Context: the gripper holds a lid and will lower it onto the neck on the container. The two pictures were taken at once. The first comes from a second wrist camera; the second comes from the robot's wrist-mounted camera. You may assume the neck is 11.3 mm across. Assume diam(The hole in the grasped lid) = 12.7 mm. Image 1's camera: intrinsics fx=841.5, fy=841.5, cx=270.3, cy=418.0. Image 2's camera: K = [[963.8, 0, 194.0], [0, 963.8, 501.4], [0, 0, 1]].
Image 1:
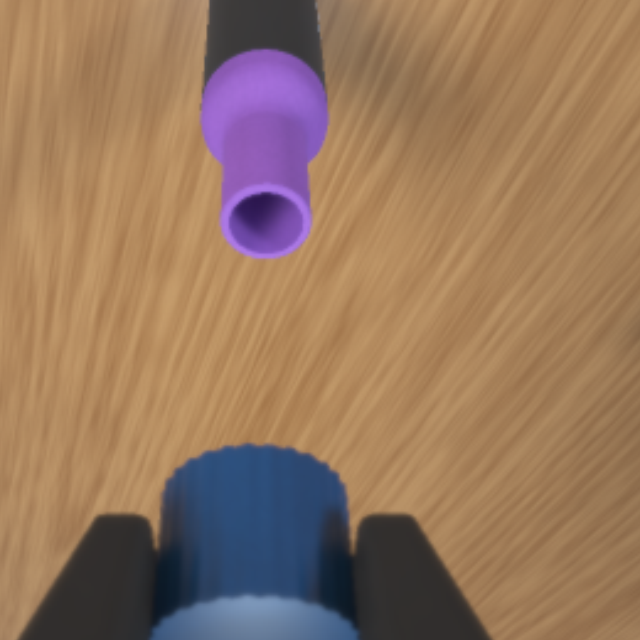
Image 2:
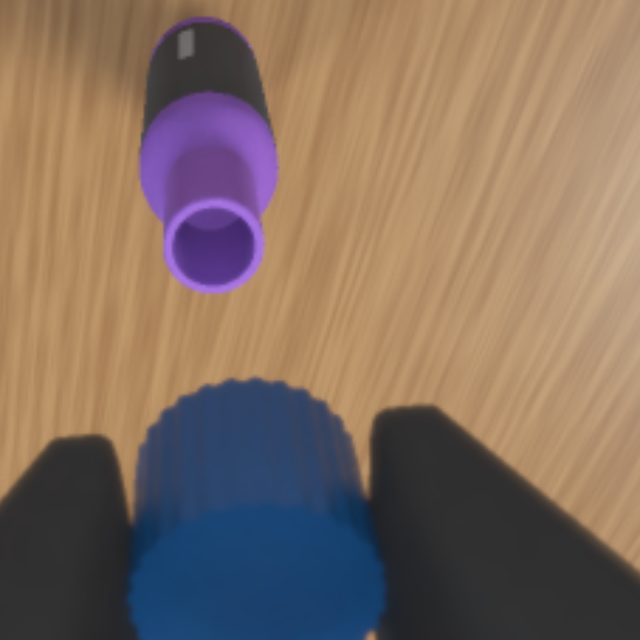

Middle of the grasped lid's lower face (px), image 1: [254, 500]
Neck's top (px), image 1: [266, 224]
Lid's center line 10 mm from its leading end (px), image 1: [254, 599]
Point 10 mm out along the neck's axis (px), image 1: [266, 277]
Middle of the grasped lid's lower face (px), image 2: [245, 471]
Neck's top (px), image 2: [213, 247]
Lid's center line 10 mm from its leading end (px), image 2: [253, 559]
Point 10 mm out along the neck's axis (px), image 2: [216, 289]
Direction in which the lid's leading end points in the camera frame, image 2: [-0.01, -0.63, 0.78]
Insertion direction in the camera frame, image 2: [-0.01, -0.63, 0.78]
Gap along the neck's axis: 41.3 mm
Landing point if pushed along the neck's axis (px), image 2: [226, 246]
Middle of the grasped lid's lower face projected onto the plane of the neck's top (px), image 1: [254, 224]
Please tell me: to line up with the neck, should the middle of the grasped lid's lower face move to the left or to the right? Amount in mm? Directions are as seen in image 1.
Right, 1.4 mm
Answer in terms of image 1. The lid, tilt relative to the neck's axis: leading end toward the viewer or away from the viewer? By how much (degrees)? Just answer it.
0°
